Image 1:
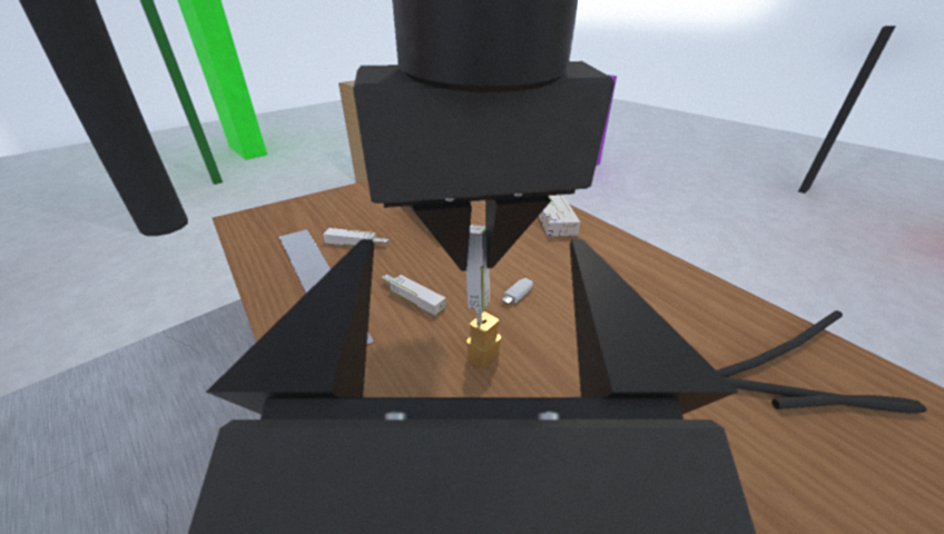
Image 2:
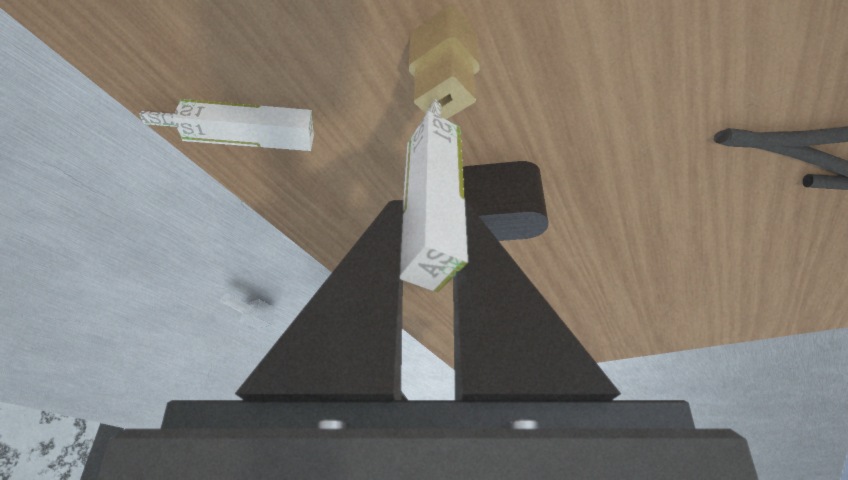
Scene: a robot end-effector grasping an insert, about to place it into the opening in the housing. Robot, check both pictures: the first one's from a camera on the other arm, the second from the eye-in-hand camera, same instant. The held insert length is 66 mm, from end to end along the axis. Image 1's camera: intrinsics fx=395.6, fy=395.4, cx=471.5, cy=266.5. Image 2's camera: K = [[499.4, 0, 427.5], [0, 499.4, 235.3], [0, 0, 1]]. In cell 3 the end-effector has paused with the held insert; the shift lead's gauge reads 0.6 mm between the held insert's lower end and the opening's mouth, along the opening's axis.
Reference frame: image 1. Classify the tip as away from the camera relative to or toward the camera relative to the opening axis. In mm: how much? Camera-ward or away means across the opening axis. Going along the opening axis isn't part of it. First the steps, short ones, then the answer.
Image 1: tip at [479, 323], opening at [484, 321]
Image 2: tip at [433, 107], opening at [444, 101]
Let g be the gap along the axis, d the offset away from image 1's camera, and s the offset to the right in image 1
s ≈ -2.9 mm
In image 1 it looks -1.2 mm out along the axis: 0.73 g + 0.68 d + 0.01 s = -1.2
In image 2 it looks 1.6 mm out along the axis: 0.65 g - 0.73 d + 0.19 s = 1.6
Solving: g = 0.6 mm, d = -2.4 mm
So: 2.4 mm toward

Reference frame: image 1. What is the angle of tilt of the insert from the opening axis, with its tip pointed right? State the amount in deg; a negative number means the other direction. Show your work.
Tip at [479, 323]
50 mm back along its center line: [477, 253]
If it were straight, that would be at [480, 260]
The difference has a component of 3.8 px left
At about 1.7 px/mm, that's 3.8 / 1.7 = 2.2 mm
Its tail end leans asin(2.2 / 50) = 3° that way, so its tip points right
So: +3

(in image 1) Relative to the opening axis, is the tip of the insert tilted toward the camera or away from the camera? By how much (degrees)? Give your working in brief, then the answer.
If it were straight, the insert would be seen about 47° from end-on
It's seen about 56° from end-on
Its tail end leans 56 - 47 = 9° away from the camera, so its tip points toward the camera
So: 9° toward

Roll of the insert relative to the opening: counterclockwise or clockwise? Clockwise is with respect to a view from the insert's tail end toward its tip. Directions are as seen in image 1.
Counterclockwise
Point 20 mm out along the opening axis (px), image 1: [484, 298]
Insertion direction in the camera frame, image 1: [0.00, 0.82, 0.58]
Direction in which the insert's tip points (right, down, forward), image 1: [0.04, 0.90, 0.44]
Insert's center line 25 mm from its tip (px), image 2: [433, 156]
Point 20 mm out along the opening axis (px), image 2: [445, 148]
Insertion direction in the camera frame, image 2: [0.00, -0.83, 0.56]
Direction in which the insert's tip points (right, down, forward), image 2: [0.01, -0.73, 0.69]
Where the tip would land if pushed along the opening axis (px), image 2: [433, 105]
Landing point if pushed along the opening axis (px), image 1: [479, 324]

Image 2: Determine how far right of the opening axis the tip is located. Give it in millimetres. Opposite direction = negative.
-3.4
